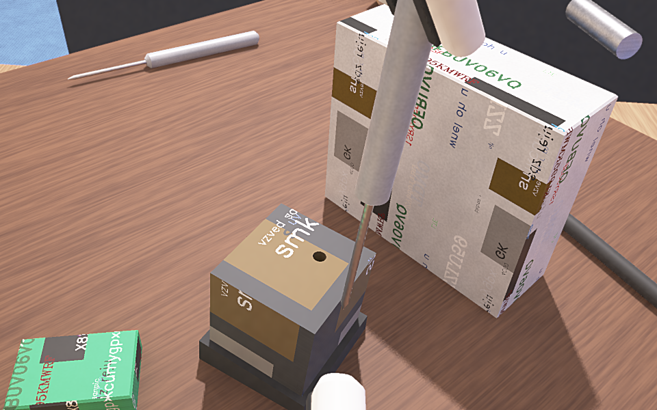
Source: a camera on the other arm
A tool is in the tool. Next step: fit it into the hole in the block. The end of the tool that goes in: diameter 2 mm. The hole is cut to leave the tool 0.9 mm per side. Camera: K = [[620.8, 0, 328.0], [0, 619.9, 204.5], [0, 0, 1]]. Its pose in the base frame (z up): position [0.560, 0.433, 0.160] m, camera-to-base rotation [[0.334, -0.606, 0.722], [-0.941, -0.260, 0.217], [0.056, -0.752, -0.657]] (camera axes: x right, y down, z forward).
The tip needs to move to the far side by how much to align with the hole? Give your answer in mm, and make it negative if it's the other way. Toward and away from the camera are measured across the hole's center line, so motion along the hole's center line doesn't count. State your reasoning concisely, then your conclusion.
Tip at (342, 309), hole at (319, 256)
Gap along the axis ≈ 1.7 mm
Pushed straight in, it lands at (341, 313)
Its miss has a component of 50.3 px to the near side
Scale that way ≈ 2.95 px/mm
Offset = 50.3 / 2.95 = 17.1 mm
=> +17.1
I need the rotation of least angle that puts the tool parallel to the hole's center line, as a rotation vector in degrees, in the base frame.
[0, 0, 0]
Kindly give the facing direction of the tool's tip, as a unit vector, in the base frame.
[0.02, 0.09, -1.00]
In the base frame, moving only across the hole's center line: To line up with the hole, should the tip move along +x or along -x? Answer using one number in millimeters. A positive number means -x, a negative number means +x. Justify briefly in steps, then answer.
Move right ≈ -8.9 mm, along [0.18, -0.98, -0.09]
Move to the far side ≈ 17.1 mm, along [0.98, 0.17, 0.03]
x: -8.9 × 0.18 + 17.1 × 0.98 = 15.2 mm
=> -15.2
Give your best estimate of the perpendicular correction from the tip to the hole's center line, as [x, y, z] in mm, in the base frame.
[15.2, 11.7, 1.3]
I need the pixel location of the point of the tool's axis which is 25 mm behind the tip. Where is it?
(359, 242)
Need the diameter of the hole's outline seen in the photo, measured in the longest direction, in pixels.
14 px
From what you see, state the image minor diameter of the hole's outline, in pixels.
10 px
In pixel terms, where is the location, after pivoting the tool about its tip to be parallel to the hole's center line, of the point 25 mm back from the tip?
(359, 242)
